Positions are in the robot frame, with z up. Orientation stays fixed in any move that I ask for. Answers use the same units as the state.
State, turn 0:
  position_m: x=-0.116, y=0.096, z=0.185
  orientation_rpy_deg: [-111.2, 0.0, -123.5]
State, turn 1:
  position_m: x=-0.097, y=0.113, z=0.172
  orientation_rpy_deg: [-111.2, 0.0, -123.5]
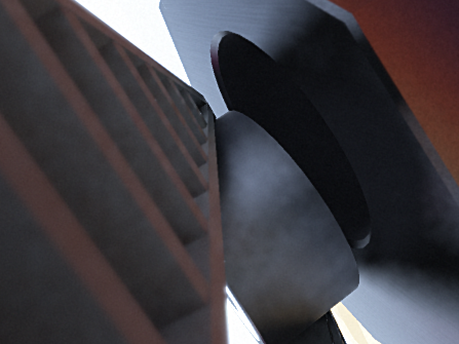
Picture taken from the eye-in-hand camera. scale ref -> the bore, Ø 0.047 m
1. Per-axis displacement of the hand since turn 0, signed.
x=0.019, y=0.017, z=-0.013

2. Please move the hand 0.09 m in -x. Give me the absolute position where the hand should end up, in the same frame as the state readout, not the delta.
x=-0.187, y=0.113, z=0.172

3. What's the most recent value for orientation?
[-111.2, 0.0, -123.5]

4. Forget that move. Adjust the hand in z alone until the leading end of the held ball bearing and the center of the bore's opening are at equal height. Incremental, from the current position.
x=0.000, y=0.000, z=-0.003
